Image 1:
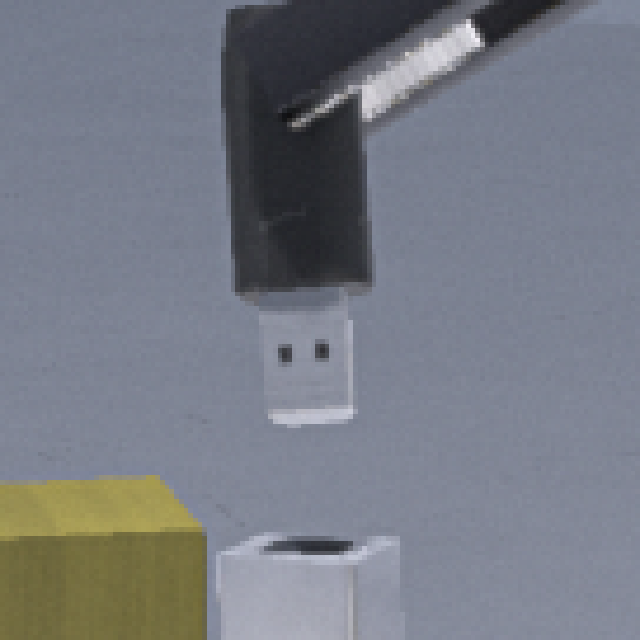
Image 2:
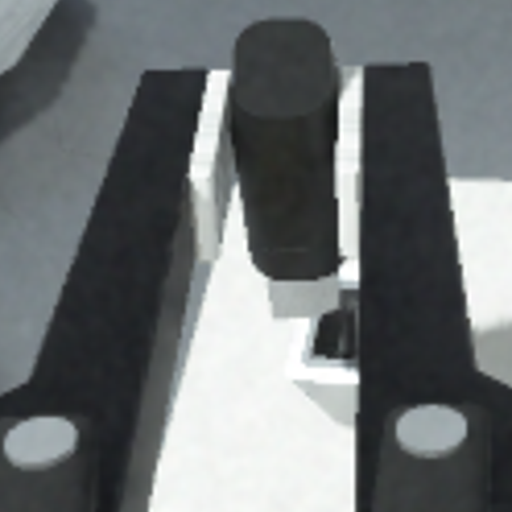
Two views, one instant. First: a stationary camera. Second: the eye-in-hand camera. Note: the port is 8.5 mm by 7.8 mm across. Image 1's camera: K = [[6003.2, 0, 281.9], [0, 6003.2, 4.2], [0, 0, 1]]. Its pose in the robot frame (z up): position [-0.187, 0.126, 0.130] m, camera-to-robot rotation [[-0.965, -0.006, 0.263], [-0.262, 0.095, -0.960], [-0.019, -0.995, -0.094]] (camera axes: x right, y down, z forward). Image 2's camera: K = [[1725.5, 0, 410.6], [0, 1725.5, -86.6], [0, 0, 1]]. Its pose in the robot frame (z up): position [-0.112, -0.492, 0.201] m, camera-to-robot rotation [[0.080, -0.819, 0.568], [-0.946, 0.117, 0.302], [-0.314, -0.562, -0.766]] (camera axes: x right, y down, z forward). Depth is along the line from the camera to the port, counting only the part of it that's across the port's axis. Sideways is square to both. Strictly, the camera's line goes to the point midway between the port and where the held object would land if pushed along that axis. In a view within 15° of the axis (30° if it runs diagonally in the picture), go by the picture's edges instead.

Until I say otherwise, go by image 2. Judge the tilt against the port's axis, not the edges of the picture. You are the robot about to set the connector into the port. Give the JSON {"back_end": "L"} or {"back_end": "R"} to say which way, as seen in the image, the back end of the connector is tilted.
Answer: {"back_end": "R"}
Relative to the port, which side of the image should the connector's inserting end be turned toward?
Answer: Right
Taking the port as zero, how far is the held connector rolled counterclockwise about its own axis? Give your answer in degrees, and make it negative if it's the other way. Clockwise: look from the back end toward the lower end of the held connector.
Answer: 14
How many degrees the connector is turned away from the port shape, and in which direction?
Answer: 14° counterclockwise
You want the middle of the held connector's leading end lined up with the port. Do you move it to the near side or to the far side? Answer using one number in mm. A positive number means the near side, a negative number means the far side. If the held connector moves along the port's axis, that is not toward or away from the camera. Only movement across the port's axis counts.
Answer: 0
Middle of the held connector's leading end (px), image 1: (313,417)
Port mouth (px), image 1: (309,547)
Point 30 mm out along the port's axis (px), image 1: (304,235)
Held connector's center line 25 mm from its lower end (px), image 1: (296,160)
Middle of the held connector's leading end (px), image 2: (306,286)
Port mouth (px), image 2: (349,324)
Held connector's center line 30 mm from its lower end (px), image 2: (288,127)
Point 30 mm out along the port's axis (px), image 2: (248,212)
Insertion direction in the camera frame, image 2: [0.31, 0.56, 0.77]
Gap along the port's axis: 13 mm
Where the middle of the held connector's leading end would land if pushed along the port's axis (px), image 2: (345,329)
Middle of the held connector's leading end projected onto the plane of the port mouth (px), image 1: (315,547)
